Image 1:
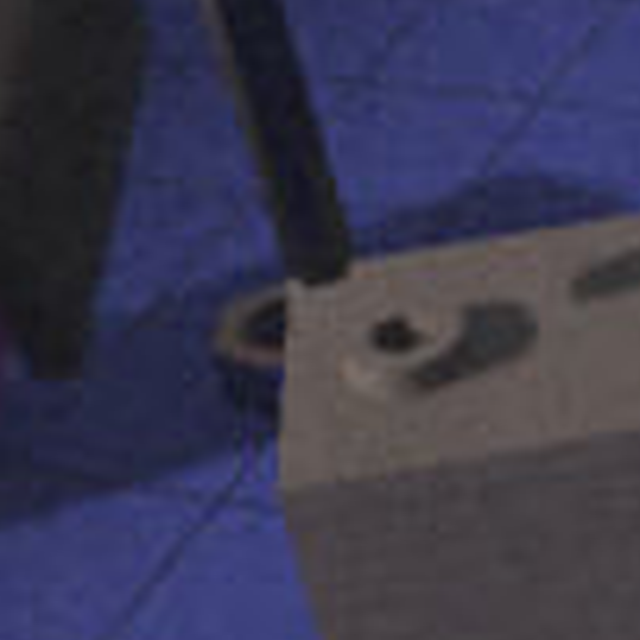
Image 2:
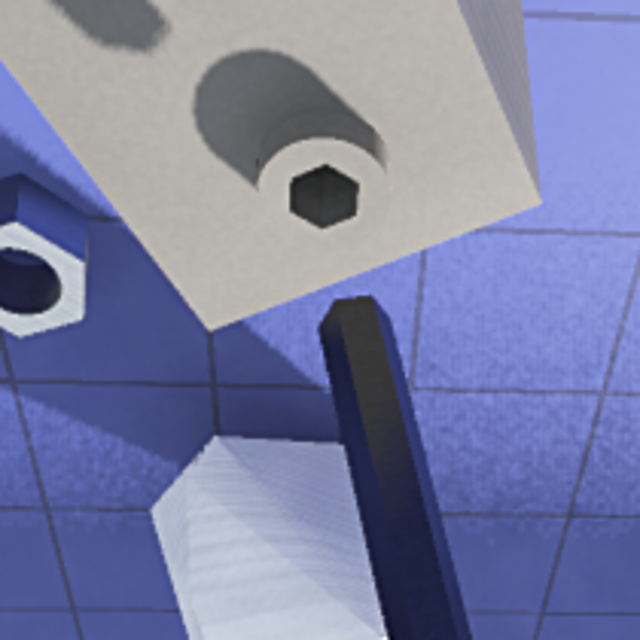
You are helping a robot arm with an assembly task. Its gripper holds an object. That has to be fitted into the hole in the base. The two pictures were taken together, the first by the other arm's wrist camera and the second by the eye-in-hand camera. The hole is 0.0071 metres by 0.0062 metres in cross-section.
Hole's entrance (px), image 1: [401, 332]
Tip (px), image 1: [323, 267]
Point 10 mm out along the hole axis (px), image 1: [382, 250]
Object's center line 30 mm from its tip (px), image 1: [250, 32]
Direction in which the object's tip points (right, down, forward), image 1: [0.07, 0.75, 0.66]
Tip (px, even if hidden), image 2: [353, 320]
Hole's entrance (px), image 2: [324, 197]
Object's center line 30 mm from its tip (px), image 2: [415, 580]
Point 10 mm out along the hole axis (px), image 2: [325, 281]
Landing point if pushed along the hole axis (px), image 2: [351, 245]
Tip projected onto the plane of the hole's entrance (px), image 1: [342, 341]
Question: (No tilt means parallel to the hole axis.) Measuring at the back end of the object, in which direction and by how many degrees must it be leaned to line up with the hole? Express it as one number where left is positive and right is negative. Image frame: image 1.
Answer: -2°
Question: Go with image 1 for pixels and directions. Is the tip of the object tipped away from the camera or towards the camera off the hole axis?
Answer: Away
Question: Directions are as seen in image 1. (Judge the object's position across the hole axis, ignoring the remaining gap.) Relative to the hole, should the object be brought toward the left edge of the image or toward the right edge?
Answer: It should be brought toward the right edge.
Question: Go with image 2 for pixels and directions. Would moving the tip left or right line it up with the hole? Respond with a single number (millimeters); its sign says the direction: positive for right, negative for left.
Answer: -2
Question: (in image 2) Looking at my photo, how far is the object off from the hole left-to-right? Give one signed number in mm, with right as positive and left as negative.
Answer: +2 mm
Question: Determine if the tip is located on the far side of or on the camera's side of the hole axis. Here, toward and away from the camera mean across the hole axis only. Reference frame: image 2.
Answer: Far side
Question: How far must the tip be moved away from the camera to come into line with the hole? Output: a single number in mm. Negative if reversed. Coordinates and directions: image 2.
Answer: -5
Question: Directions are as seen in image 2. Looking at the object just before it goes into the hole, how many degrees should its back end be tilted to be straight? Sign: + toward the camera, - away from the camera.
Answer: -3°
